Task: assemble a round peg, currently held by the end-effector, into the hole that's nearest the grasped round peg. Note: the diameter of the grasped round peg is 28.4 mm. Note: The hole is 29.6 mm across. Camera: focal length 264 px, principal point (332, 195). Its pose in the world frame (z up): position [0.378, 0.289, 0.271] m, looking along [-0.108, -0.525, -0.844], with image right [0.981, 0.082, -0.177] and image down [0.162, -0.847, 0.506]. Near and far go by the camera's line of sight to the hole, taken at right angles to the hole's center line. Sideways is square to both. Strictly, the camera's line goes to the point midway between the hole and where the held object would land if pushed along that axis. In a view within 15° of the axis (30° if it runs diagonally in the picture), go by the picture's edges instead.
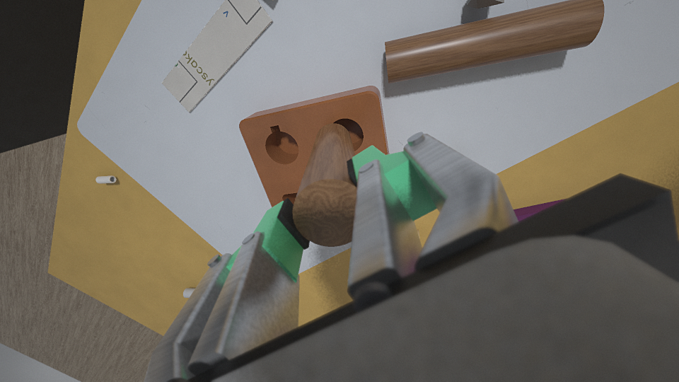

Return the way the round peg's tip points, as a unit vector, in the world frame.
[-0.16, -0.13, -0.98]
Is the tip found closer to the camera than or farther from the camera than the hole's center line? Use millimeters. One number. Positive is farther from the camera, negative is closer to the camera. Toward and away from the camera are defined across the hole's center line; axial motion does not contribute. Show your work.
Tip at (333, 141), hole at (345, 136)
Gap along the axis ≈ 9.5 mm
Pushed straight in, it lands at (335, 137)
Its miss has a component of 5.4 px farther from the camera
Scale that way ≈ 1.16 px/mm
Offset = 5.4 / 1.16 = 4.7 mm
Answer: 4.7
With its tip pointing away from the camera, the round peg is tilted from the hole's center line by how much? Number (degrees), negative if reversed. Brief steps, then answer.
Tip at (333, 141)
50 mm back along its center line: (332, 158)
If it were straight, that would be at (319, 167)
The difference has a component of 12.6 px closer to the camera
At about 1.42 px/mm, that's 12.6 / 1.42 = 8.9 mm
Its rear end leans asin(8.9 / 50) = 10° that way, so its tip points farther from the camera
Answer: 10
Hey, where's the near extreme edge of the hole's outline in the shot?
(353, 120)
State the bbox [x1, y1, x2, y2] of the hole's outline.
[327, 118, 363, 153]
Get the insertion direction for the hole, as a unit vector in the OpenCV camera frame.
[0.18, -0.51, 0.84]
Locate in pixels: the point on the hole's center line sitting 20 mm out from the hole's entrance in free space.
(341, 144)
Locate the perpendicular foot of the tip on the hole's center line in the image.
(343, 140)
